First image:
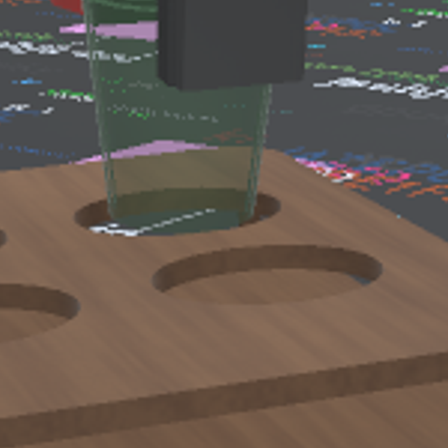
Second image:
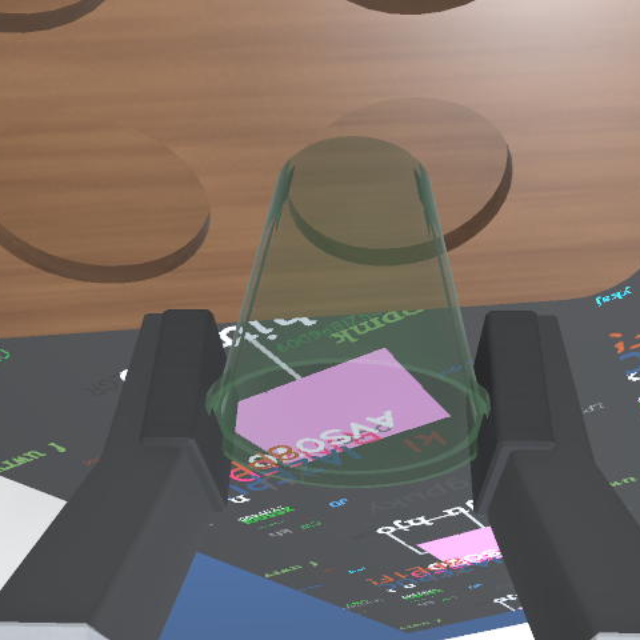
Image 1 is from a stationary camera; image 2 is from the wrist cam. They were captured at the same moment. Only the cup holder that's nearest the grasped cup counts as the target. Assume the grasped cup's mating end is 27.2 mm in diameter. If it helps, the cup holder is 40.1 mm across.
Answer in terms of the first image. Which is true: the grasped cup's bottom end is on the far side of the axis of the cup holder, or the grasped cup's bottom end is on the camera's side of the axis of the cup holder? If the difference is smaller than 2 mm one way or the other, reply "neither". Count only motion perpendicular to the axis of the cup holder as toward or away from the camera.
camera's side
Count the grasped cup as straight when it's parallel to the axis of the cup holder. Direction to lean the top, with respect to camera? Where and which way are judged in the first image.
Away from the camera.
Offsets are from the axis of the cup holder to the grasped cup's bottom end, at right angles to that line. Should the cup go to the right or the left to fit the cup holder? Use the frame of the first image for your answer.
It should go to the left.
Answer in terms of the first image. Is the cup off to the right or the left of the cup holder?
It's off to the right.
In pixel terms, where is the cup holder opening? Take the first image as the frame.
[177, 210]
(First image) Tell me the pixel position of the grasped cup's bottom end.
[181, 210]
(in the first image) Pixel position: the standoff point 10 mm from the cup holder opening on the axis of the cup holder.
[174, 159]
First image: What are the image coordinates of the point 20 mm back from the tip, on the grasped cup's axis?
[182, 107]
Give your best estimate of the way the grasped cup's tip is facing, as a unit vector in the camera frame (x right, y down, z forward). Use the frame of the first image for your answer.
[-0.02, 0.98, 0.20]
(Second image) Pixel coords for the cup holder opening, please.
[399, 192]
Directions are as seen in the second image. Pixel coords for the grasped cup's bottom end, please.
[353, 196]
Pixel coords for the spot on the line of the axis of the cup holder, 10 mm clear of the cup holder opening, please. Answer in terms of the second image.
[407, 234]
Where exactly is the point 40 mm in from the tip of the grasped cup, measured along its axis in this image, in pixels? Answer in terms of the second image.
[349, 399]
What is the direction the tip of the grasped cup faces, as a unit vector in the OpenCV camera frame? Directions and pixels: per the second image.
[0.02, -0.85, 0.52]
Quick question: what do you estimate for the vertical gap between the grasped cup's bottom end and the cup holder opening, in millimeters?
2.1 mm
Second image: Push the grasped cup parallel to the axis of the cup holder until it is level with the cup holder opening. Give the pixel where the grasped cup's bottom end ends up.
[352, 188]
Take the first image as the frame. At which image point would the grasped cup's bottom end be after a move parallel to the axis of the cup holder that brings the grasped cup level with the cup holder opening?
[182, 220]
